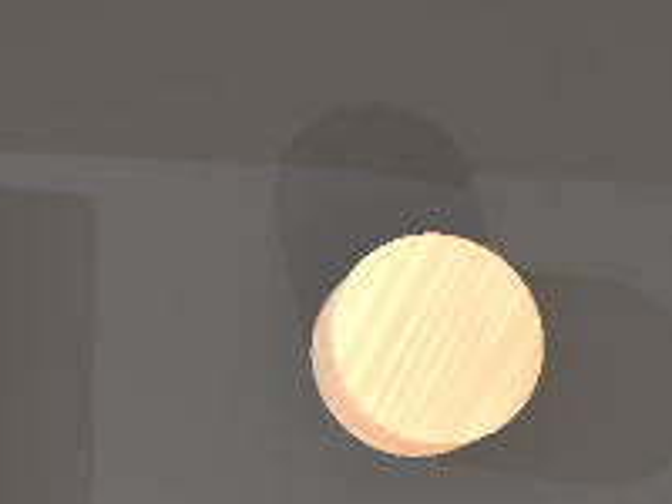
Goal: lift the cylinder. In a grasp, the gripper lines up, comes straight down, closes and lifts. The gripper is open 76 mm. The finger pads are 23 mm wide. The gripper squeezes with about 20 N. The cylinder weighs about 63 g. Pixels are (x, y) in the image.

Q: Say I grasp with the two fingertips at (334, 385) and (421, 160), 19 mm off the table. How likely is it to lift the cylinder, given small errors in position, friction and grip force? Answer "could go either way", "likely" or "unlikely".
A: unlikely
